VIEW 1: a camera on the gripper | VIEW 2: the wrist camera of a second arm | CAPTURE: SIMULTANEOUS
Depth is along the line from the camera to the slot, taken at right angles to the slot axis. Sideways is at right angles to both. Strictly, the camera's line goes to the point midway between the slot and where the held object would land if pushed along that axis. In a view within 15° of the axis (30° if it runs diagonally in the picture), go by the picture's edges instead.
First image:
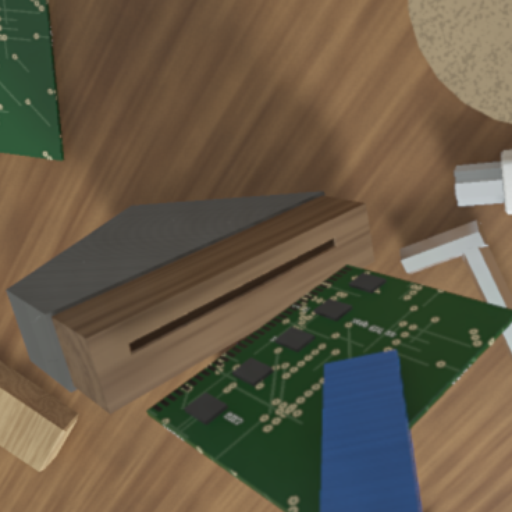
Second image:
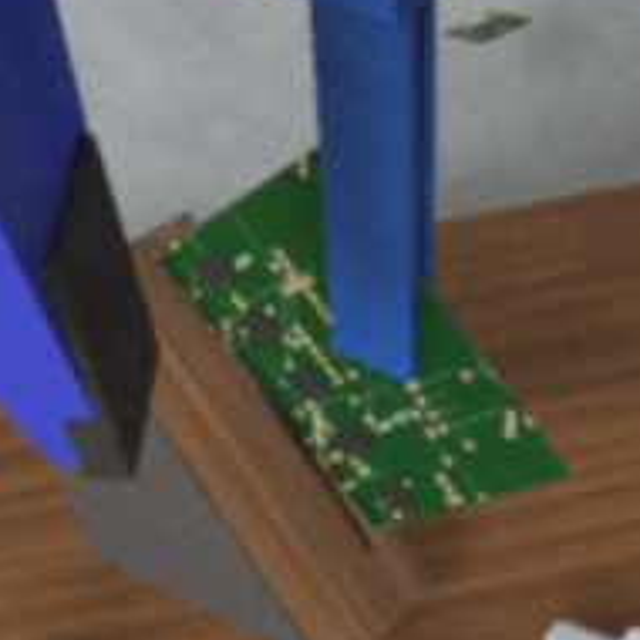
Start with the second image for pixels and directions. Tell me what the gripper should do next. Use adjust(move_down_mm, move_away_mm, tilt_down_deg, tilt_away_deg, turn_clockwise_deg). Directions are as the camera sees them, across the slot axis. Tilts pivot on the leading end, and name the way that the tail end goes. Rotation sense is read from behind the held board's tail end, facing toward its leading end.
adjust(3.8, 8.4, 0, 0, 7)
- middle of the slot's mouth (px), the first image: (245, 288)
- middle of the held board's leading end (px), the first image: (258, 330)
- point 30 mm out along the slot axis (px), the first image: (316, 314)
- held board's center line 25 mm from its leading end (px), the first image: (321, 357)
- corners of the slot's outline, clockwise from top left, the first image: (131, 342), (333, 238), (334, 246), (134, 351)
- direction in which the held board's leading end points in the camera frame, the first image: [-0.71, -0.12, 0.69]
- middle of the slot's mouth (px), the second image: (281, 409)
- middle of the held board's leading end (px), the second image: (269, 394)
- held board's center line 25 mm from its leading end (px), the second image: (338, 364)
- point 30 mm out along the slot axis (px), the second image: (362, 376)
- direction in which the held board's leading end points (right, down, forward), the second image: [-0.62, 0.23, 0.75]
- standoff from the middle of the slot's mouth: 10.8 mm
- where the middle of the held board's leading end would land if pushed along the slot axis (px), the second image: (242, 406)
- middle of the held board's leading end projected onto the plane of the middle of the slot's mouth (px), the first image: (235, 320)
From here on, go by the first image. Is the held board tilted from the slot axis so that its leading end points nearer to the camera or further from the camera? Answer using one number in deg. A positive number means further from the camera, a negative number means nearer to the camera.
0
